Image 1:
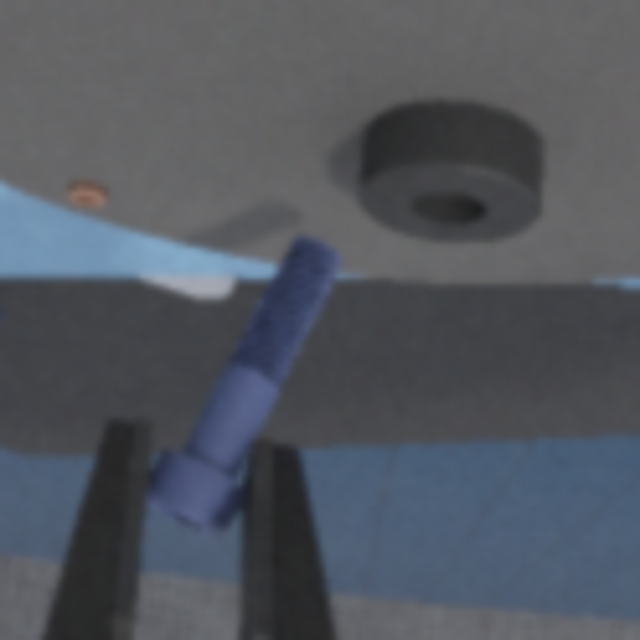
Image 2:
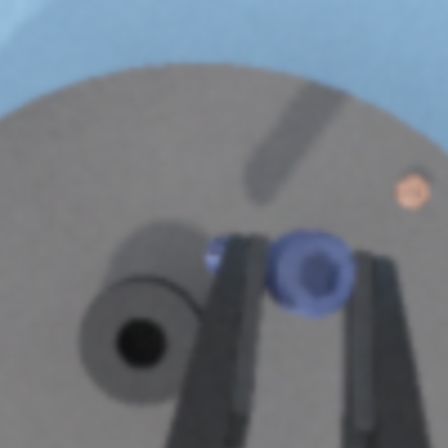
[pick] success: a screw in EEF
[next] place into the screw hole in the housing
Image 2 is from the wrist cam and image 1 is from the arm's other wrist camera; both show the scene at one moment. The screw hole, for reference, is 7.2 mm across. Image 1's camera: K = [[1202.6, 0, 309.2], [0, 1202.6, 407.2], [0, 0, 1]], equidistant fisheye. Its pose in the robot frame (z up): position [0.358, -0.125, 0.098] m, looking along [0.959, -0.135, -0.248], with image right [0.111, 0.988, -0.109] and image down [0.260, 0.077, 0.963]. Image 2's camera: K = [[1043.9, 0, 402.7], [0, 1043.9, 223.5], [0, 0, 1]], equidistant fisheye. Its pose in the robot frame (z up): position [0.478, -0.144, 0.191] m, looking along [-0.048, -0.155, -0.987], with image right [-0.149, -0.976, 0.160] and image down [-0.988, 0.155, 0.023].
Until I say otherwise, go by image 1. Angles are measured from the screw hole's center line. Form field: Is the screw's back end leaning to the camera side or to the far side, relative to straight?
The back end leans 2° to the camera side.

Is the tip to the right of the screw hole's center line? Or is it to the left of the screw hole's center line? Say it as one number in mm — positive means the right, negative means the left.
-12.3

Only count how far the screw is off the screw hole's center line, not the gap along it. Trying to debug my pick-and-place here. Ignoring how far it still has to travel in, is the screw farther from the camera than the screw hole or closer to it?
Farther

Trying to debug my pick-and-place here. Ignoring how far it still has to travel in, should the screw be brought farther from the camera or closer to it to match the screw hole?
Closer

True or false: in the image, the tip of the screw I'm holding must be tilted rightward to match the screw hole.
False

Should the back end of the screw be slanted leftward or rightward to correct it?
It should be slanted rightward.
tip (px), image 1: (318,250)
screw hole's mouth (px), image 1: (449,209)
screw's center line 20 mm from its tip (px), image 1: (230,421)
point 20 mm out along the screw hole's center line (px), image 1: (432,415)
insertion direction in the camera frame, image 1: [0.11, -0.96, 0.25]
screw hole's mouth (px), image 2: (141,343)
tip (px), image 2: (226,256)
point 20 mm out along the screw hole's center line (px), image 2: (126,367)
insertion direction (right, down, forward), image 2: [-0.16, -0.02, 0.99]
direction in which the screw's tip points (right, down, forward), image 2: [-0.48, -0.04, 0.88]
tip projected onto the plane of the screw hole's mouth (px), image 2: (226,255)
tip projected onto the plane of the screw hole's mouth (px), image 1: (319,241)
